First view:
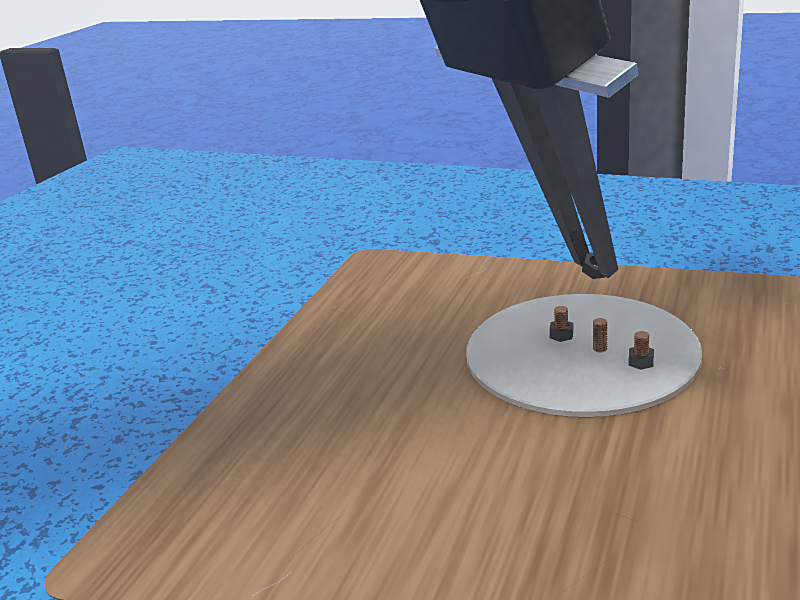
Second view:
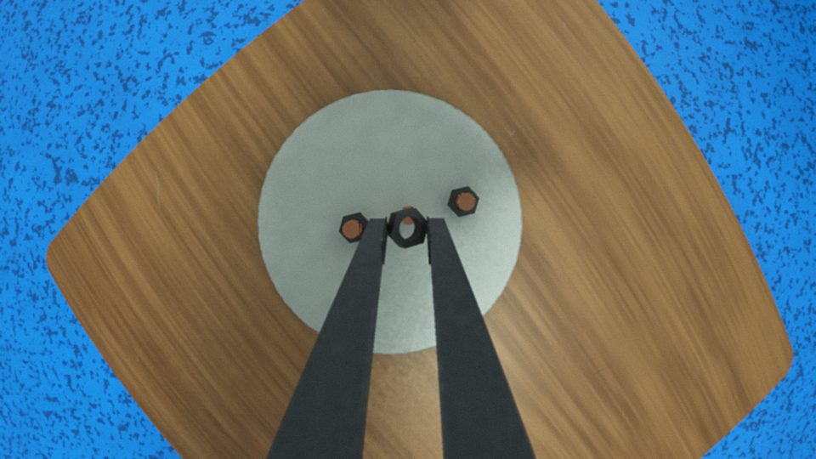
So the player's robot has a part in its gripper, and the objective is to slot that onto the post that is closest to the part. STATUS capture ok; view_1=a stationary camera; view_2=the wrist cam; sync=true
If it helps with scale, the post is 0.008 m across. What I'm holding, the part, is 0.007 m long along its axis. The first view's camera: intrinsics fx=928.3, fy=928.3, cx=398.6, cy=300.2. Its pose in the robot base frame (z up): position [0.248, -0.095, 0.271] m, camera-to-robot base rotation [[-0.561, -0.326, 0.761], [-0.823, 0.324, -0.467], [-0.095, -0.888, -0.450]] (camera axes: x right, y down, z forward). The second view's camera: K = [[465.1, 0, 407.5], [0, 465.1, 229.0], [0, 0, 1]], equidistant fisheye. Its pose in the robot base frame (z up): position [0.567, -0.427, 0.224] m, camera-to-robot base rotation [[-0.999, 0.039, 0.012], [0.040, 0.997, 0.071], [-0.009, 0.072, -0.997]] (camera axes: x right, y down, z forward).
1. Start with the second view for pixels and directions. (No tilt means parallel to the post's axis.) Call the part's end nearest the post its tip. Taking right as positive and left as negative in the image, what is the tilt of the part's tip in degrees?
-22.2°
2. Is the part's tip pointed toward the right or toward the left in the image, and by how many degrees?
Toward the left, 22.2°
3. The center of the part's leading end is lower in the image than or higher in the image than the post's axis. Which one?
lower
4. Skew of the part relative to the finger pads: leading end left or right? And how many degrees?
left, 22.2 degrees
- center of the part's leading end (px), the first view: [594, 270]
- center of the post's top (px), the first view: [600, 321]
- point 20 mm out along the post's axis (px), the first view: [600, 288]
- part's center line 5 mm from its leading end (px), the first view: [596, 263]
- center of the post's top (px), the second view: [408, 215]
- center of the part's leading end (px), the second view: [403, 227]
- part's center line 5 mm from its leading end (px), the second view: [408, 228]
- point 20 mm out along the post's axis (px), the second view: [408, 217]
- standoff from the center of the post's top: 31 mm
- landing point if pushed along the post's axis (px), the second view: [405, 222]
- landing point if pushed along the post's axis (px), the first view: [594, 321]
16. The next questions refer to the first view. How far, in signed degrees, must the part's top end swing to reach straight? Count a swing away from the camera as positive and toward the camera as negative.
+16.8°
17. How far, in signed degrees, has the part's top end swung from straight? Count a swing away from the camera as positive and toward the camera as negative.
-16.8°
